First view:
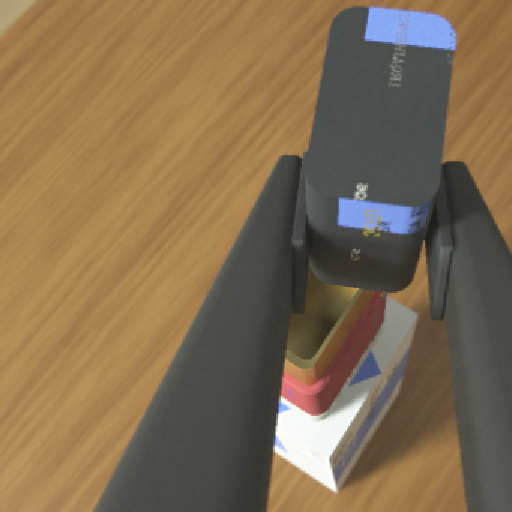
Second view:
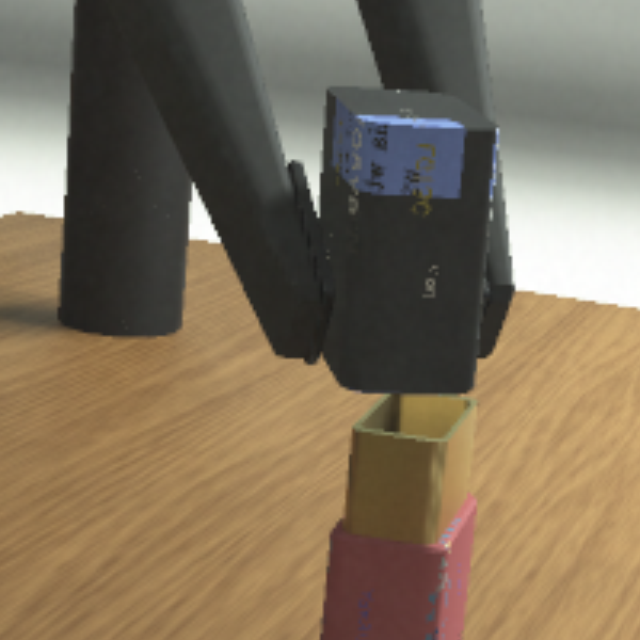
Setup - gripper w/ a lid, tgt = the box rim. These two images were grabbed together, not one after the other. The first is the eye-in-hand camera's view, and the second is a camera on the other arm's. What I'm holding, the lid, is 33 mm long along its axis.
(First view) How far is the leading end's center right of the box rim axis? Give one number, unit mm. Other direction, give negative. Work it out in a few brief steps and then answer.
Leading end at (371, 206), box rim at (317, 293)
Gap along the axis ≈ 10.5 mm
Pushed straight on, it lands at (370, 229)
Its miss has a component of 55.4 px right
Scale that way ≈ 5.63 px/mm
Offset = 55.4 / 5.63 = 9.8 mm
Answer: 9.8
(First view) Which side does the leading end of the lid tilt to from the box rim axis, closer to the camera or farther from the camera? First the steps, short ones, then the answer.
Leading end at (371, 206)
30 mm back along its center line: (381, 113)
If it were straight, that would be at (375, 119)
The difference has a component of 5.3 px farther from the camera
At about 6.5 px/mm, that's 5.3 / 6.5 = 0.8 mm
Its top leans asin(0.8 / 30) = 2° that way, so its leading end points closer to the camera
Answer: Closer
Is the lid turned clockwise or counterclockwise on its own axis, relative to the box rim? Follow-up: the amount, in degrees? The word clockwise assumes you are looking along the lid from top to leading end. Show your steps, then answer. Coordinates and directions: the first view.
Across its leading end, its midline runs from (320, 199) to (422, 213)
Matched to the box rim, that would run from (328, 182) to (415, 232)
So it's rolled about 24° counterclockwise
Answer: Counterclockwise, 24°
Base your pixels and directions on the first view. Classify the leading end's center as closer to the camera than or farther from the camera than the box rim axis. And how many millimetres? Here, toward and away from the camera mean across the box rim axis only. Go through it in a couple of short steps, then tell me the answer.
The first view: leading end at (371, 206), box rim at (317, 293)
The second view: leading end at (389, 361), box rim at (417, 413)
Let g be the gap along the axis, d the offset away from the first view's camera, and s the offset to the right in the first view
s ≈ 9.9 mm
In the first view it looks 13.1 mm out along the axis: 0.3 g + 0.95 d - 0.1 s = 13.1
In the second view it looks 6.4 mm out along the axis: 0.97 g - 0.24 d - 0.1 s = 6.4
Solving: g = 10.5 mm, d = 11.5 mm
Answer: Farther, 11.5 mm
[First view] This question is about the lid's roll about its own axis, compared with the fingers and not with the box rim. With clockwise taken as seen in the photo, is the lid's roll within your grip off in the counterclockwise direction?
No
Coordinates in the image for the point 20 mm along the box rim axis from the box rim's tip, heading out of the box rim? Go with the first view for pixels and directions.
(311, 254)
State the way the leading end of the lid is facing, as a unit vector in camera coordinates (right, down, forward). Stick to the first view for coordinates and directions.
[0.04, 0.38, 0.92]
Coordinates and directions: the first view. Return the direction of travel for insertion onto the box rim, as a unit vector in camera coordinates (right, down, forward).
[0.06, 0.36, 0.93]
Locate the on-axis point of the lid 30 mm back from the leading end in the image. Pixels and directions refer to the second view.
(407, 132)
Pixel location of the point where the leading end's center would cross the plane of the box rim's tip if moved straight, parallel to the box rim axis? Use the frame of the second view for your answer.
(381, 439)
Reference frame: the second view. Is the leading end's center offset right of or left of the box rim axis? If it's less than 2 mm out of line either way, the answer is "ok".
Left
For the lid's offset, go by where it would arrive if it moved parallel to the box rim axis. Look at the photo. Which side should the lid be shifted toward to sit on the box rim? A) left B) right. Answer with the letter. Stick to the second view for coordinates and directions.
B
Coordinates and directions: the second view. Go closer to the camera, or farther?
Farther.
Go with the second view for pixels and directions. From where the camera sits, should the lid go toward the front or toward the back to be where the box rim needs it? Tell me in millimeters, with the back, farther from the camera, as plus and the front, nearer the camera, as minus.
+14.5 mm
